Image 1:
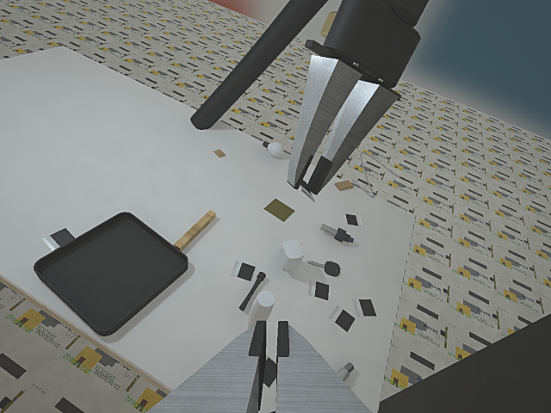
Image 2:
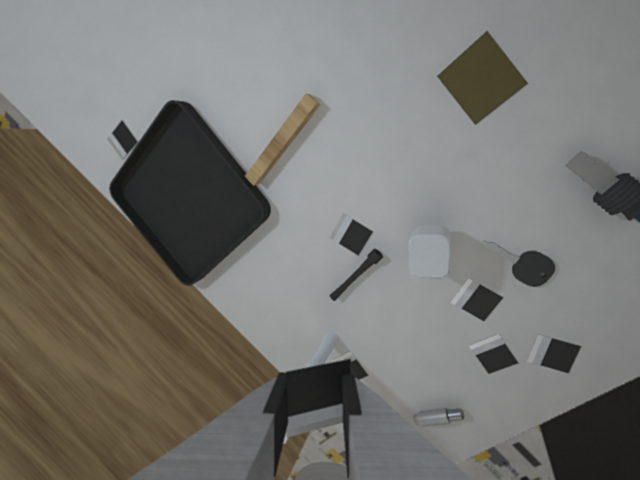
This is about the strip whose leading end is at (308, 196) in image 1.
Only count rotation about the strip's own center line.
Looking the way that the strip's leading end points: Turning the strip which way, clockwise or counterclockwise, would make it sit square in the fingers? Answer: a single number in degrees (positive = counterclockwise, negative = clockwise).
-21
